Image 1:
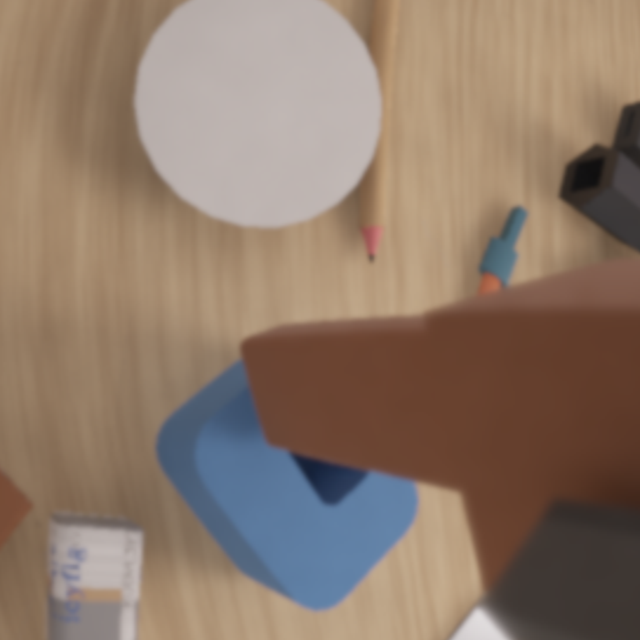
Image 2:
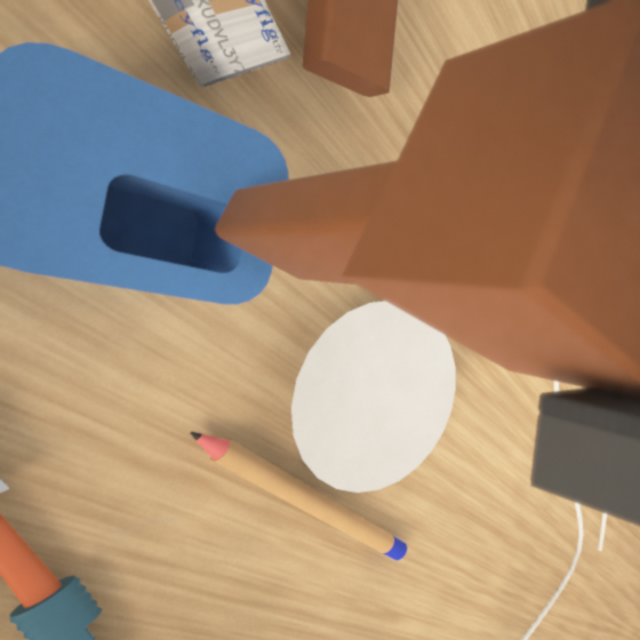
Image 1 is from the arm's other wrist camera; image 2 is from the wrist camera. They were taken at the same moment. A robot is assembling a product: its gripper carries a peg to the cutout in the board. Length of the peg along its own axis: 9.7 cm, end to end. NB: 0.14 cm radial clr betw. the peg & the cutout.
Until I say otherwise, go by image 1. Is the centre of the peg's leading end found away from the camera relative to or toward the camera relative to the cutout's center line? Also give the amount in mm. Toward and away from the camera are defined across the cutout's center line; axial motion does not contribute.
toward, 12.7 mm
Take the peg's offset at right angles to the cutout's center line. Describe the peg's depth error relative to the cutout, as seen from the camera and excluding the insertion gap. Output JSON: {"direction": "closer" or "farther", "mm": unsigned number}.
{"direction": "closer", "mm": 12.7}
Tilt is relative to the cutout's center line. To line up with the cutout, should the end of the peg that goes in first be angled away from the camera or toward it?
away
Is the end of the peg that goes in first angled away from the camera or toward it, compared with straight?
toward
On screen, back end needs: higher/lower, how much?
Higher, 3°
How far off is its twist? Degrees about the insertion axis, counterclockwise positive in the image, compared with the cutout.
-16
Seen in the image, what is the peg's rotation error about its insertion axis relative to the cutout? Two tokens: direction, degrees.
clockwise 16
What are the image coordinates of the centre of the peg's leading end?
(278, 385)
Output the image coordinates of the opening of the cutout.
(323, 444)
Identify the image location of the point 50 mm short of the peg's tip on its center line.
(447, 400)
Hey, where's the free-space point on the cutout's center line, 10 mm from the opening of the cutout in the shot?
(347, 447)
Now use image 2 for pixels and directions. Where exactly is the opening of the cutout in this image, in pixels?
(179, 227)
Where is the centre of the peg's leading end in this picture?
(274, 236)
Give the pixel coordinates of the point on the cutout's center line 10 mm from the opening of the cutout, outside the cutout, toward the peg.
(200, 227)
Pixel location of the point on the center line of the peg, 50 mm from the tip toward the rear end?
(405, 233)
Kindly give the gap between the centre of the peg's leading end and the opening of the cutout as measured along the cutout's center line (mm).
4.0 mm
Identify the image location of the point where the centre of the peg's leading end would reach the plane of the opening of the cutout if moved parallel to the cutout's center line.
(265, 235)
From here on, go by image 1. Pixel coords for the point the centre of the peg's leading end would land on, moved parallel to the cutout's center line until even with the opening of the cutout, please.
(270, 386)
